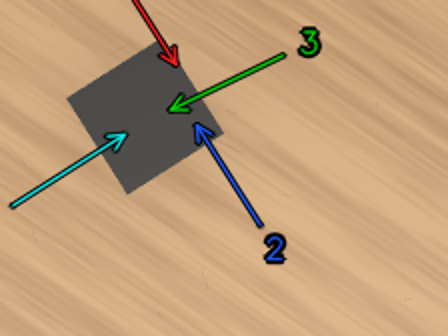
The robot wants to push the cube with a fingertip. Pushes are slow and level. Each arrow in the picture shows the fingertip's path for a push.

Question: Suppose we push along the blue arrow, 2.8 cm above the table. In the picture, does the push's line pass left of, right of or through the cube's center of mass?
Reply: Right of it

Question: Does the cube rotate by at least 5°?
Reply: Yes
